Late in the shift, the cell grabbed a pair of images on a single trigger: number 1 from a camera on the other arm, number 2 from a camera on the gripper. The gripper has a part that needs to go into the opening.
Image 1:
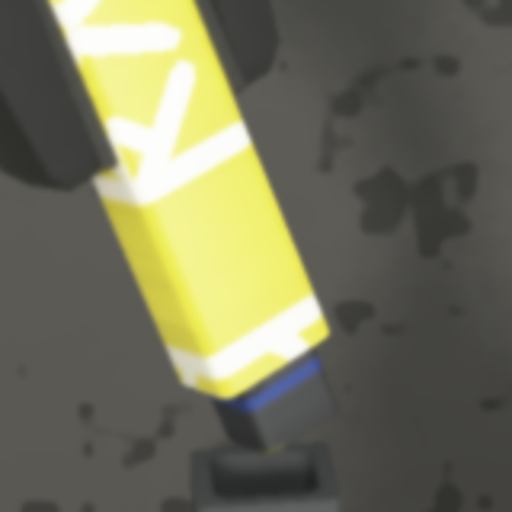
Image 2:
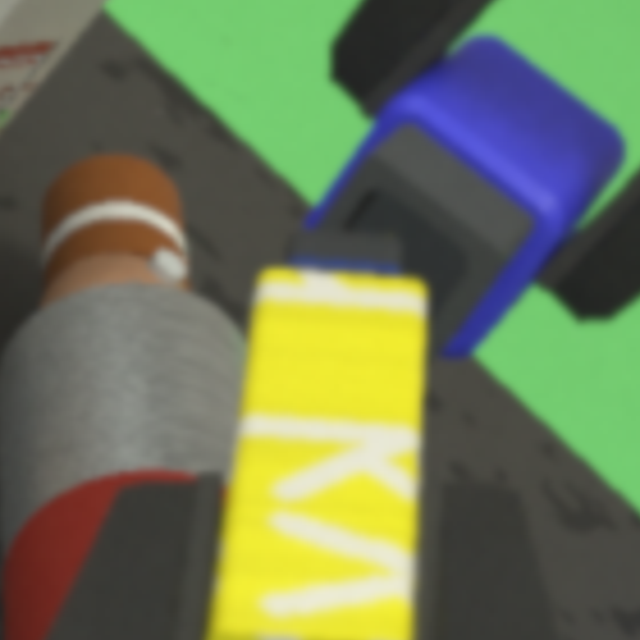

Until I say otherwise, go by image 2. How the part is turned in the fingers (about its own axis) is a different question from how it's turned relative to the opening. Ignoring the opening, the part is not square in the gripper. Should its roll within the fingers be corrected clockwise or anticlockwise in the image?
Anticlockwise
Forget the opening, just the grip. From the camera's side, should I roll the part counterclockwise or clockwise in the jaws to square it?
counterclockwise
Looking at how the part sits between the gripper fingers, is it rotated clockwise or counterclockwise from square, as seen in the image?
Clockwise
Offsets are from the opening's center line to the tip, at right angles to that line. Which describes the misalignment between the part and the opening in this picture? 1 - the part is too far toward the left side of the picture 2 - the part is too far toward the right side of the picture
1
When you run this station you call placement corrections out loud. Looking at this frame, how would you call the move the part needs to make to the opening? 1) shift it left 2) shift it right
2
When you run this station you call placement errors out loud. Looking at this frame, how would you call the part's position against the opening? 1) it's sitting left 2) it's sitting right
1
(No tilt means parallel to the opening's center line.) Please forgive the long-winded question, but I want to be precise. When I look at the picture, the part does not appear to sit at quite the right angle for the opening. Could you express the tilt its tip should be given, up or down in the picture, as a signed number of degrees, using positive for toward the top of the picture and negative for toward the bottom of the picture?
-11°
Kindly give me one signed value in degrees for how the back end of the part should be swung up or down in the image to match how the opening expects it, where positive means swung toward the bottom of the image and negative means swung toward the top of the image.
-11°
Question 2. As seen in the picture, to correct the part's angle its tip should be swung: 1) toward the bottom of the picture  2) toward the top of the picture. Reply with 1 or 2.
1
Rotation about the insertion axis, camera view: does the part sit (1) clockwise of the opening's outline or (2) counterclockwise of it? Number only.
2
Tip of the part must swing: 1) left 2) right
2
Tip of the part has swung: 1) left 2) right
1
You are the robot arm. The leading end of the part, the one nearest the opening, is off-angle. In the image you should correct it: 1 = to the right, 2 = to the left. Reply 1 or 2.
1
